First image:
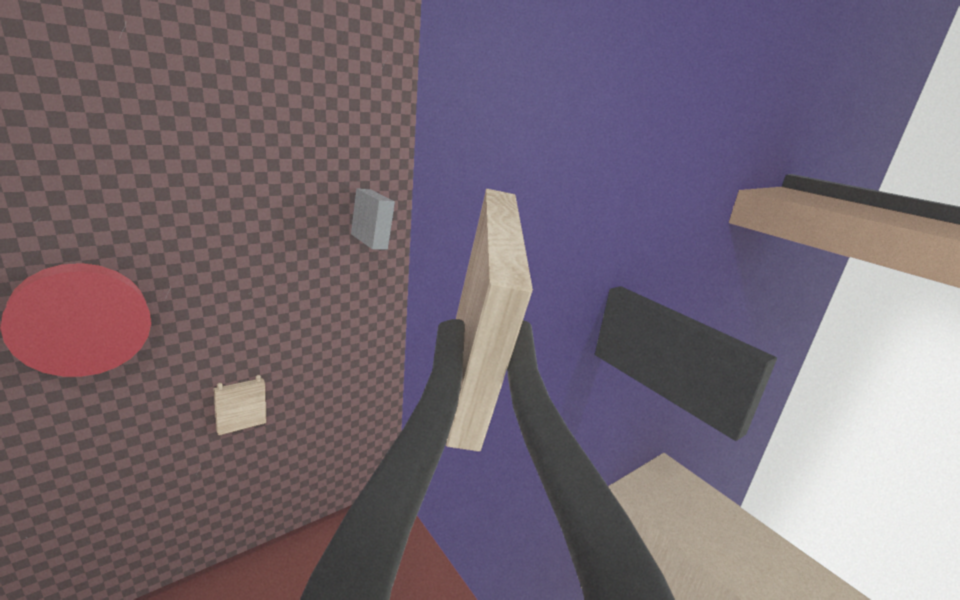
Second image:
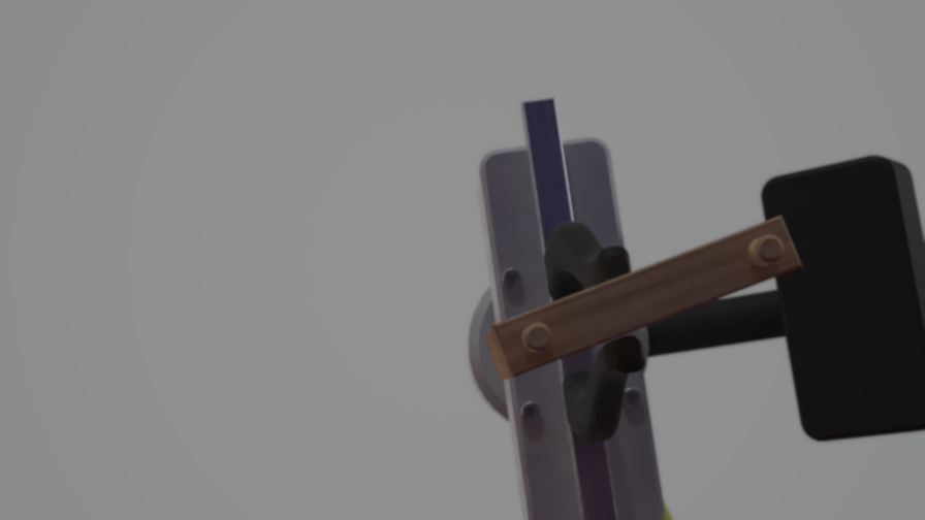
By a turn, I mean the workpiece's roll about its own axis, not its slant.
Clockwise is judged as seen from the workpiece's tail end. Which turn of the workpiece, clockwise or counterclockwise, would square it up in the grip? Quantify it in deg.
Counterclockwise, 13 deg
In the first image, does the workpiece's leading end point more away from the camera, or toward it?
Away
